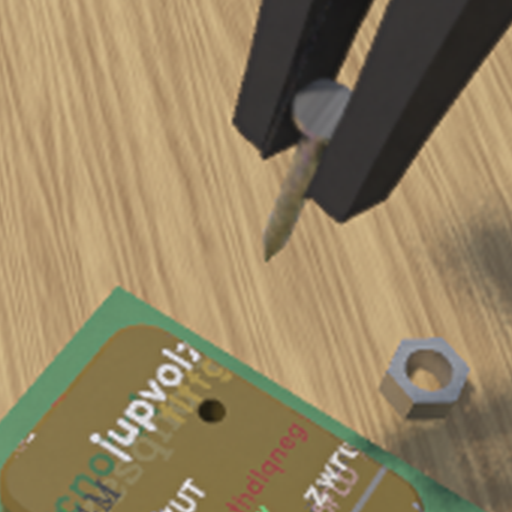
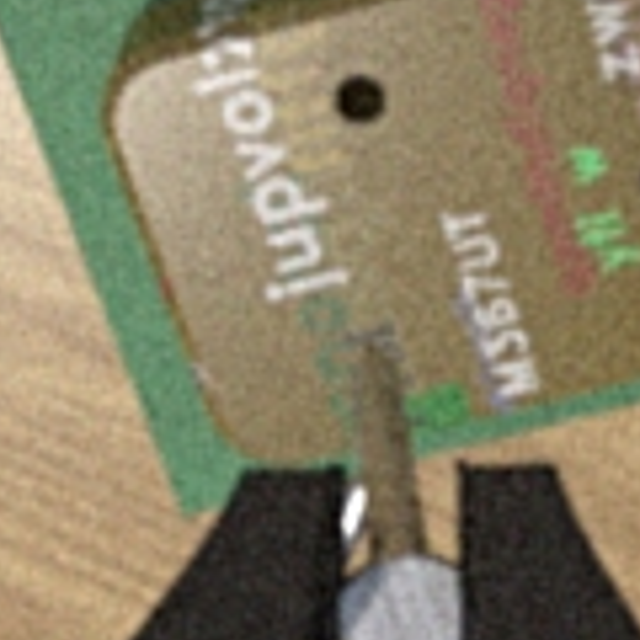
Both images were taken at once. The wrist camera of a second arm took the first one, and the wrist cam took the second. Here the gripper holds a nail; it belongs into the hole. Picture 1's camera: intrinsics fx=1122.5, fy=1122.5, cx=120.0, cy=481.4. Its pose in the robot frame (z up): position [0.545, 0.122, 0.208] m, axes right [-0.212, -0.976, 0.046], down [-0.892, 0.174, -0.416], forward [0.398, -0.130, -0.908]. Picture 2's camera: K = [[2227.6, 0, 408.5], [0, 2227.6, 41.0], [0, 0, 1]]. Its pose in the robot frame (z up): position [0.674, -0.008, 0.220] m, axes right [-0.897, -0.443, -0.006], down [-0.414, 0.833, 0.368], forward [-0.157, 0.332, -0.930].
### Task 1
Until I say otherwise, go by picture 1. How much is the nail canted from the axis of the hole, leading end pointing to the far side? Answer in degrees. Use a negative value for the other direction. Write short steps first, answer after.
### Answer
If it were straight, the nail would be seen about 37° from end-on
It's seen about 34° from end-on
Its tail end leans 37 - 34 = 3° to the near side, so its leading end points to the far side
Final answer: +3
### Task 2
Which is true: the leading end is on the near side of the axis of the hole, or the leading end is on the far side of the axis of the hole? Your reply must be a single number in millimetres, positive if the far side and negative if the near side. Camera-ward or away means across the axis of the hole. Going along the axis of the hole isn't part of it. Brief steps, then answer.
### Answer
Picture 1: leading end at (266, 260), hole at (211, 411)
Picture 2: leading end at (370, 344), hole at (359, 100)
Let g be the gap along the axis, d the offset away from picture 1's camera, and s the offset to the right in picture 1
s ≈ 2.4 mm
In picture 1 it looks 24.6 mm out along the axis: 0.49 g + 0.87 d - 0.01 s = 24.6
In picture 2 it looks 19.1 mm out along the axis: 0.39 g - 0.7 d - 0.6 s = 19.1
Solving: g = 51.5 mm, d = -0.7 mm
Final answer: -0.7
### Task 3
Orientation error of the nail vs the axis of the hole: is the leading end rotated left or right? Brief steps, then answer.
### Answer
Leading end at (266, 260)
30 mm back along its center line: (317, 136)
If it were straight, that would be at (303, 122)
The difference has a component of 16.9 px right
At about 7.73 px/mm, that's 16.9 / 7.73 = 2.2 mm
Its tail end leans asin(2.2 / 30) = 4° that way, so its leading end points left
Final answer: Left
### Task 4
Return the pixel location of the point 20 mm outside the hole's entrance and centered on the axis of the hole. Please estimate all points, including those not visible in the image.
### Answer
(224, 358)
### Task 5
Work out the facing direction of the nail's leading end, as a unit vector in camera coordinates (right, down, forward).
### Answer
[-0.10, 0.35, 0.93]
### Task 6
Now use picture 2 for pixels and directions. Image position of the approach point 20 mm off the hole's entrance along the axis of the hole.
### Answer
(353, 185)
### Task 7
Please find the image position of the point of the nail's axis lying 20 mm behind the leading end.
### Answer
(389, 484)
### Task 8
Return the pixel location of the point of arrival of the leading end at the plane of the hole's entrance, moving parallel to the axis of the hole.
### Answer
(381, 90)
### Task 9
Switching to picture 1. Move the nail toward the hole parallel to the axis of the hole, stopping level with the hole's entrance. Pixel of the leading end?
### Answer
(223, 416)
